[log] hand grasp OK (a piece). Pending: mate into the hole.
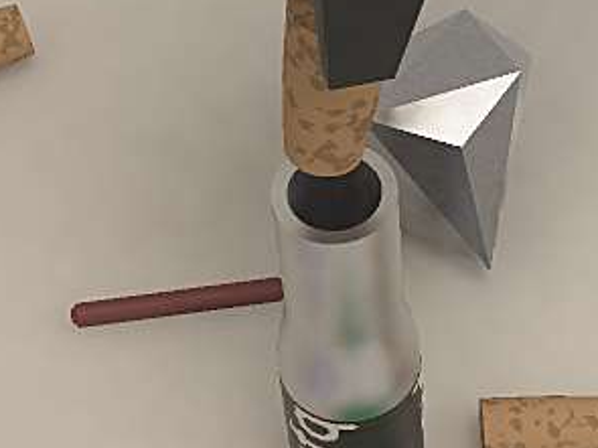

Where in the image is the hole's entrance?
[334, 191]
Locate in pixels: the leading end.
[323, 147]
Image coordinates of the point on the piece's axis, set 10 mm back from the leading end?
[329, 105]
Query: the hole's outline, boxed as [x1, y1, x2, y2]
[286, 153, 382, 231]
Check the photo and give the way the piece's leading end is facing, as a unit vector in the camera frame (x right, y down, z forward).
[-0.15, 0.67, 0.73]
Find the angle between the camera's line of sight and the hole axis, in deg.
36
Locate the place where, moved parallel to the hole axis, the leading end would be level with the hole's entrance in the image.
[327, 191]
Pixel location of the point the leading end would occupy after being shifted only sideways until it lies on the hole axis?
[330, 148]
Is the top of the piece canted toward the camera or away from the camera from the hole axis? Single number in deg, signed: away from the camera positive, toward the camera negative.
7
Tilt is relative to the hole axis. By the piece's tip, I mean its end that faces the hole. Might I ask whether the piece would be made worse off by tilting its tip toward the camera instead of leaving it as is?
Yes
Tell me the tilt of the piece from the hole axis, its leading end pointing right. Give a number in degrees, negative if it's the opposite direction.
-9
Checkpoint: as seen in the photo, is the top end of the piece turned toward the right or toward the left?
right
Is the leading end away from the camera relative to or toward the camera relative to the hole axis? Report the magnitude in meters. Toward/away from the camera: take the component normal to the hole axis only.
0.0003 m away
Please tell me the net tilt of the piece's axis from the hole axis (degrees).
11
